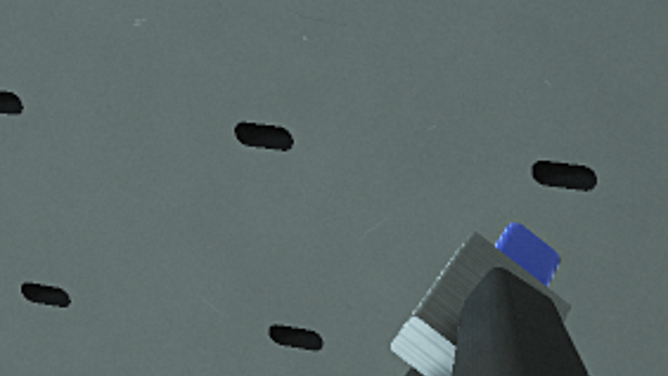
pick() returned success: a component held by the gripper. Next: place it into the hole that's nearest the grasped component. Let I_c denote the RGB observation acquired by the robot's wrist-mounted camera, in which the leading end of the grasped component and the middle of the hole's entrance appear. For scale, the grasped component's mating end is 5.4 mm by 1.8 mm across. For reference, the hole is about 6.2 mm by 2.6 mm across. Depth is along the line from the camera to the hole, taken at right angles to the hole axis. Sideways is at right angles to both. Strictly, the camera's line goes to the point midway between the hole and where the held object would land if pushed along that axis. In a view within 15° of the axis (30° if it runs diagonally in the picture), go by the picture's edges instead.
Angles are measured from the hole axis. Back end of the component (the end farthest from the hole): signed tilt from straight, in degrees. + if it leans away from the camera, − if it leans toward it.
-20°
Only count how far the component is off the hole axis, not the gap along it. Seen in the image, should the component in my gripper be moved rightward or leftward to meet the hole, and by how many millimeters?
Leftward, 1 mm
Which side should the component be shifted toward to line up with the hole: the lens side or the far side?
the far side
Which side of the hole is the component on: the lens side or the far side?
the lens side
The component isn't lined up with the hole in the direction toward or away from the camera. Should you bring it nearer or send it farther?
Farther
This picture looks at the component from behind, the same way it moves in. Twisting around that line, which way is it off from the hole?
Clockwise.
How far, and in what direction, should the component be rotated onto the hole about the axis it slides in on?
36 degrees counterclockwise
